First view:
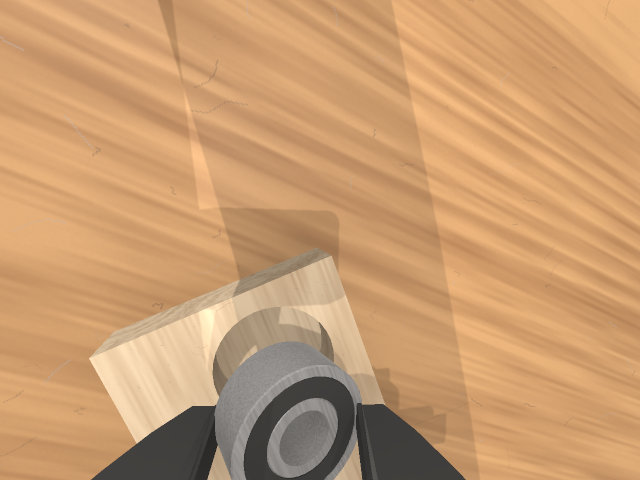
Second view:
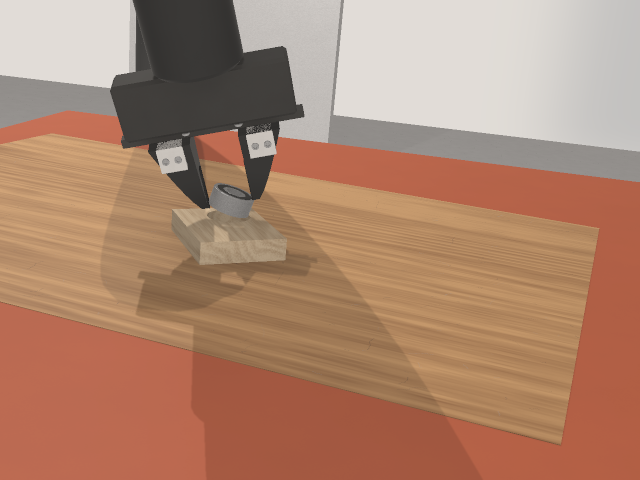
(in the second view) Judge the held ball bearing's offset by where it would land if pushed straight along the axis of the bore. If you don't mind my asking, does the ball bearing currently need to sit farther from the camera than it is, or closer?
farther
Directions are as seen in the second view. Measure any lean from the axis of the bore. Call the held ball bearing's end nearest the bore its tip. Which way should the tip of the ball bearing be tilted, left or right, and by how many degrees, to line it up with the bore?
Right, 17 degrees
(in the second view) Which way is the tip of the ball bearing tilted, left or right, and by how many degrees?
Left, 17 degrees
